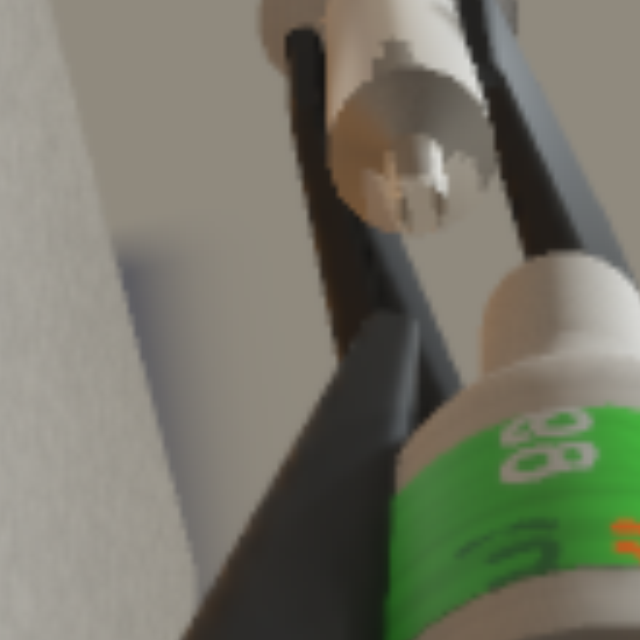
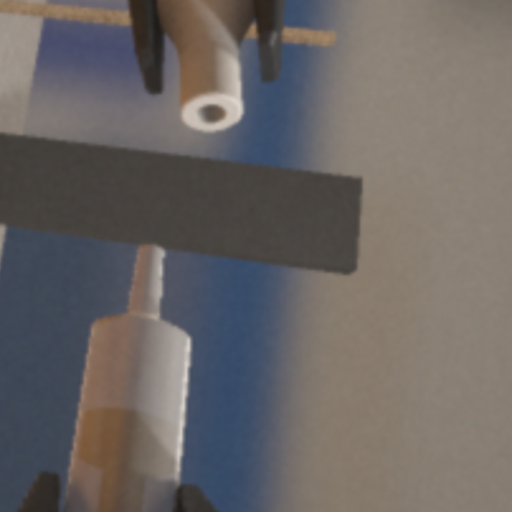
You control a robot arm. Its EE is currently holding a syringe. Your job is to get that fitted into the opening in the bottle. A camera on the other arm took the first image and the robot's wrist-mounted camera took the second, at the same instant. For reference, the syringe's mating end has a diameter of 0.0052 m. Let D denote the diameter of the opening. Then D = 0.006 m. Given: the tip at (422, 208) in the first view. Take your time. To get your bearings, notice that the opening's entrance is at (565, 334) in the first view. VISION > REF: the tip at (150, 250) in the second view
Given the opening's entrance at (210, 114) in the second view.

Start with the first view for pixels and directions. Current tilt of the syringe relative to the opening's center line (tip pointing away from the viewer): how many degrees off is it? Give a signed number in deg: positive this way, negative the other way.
0

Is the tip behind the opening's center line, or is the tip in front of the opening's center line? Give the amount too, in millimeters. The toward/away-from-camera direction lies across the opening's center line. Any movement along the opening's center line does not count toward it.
1.9 mm behind

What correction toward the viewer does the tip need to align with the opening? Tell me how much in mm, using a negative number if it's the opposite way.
1.9

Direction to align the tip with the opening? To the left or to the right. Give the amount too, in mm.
10.9 mm right

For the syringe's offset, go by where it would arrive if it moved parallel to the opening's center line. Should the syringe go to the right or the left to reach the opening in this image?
The right

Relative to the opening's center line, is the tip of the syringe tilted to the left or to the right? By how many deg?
6° right
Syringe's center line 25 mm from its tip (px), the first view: (406, 120)
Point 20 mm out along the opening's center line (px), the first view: (554, 229)
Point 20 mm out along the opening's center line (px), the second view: (214, 204)
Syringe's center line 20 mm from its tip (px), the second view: (137, 362)
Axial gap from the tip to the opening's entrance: 29.7 mm
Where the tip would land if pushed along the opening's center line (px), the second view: (152, 112)
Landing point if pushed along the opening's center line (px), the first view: (406, 359)

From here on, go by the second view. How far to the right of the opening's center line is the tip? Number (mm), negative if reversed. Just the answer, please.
-11.1

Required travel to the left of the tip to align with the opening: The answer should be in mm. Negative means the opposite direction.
-11.1
